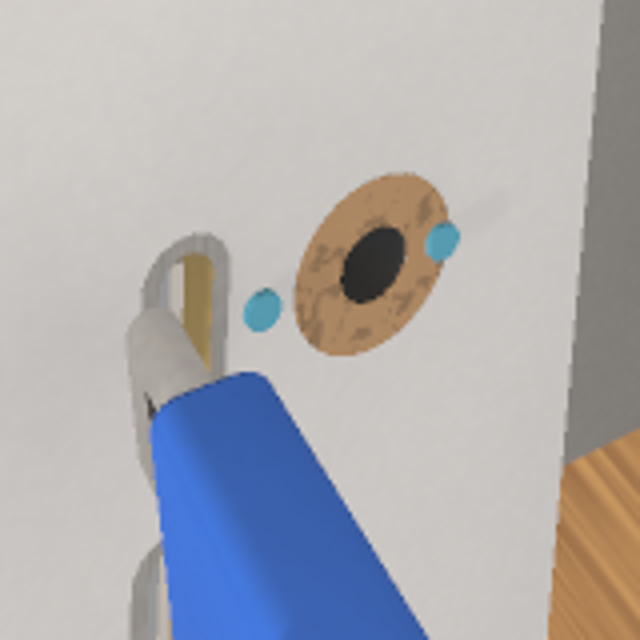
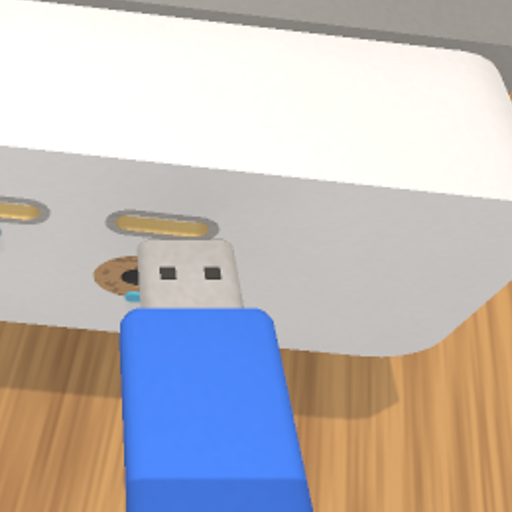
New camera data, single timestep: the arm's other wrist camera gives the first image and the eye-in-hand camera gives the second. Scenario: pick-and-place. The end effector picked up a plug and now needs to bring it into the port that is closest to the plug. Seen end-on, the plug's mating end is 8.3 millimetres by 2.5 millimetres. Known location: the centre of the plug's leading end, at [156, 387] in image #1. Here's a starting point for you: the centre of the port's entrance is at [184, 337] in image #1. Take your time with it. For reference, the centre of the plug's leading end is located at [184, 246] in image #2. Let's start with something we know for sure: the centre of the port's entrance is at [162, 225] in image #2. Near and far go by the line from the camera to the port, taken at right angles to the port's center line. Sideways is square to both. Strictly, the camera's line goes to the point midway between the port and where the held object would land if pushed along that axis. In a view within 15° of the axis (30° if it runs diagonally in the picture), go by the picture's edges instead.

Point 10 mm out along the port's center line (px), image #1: [305, 485]
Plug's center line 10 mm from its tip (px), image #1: [247, 561]
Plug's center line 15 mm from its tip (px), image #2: [208, 435]
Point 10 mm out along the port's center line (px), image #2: [166, 341]
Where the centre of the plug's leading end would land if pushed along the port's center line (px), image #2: [182, 209]
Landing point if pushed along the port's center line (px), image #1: [120, 339]
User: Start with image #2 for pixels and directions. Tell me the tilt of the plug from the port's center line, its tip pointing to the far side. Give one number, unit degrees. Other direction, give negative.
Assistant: 9
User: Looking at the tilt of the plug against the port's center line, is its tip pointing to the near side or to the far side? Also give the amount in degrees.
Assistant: Far side, 9 deg
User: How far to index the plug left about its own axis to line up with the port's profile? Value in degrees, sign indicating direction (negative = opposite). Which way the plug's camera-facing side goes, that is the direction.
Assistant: -7
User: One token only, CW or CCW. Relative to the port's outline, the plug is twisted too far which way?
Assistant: CCW
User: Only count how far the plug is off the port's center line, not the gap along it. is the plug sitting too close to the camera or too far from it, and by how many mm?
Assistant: too close to the camera, 3 mm
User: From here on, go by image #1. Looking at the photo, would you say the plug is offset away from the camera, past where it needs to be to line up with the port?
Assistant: No
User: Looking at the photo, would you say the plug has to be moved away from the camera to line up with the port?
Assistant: Yes
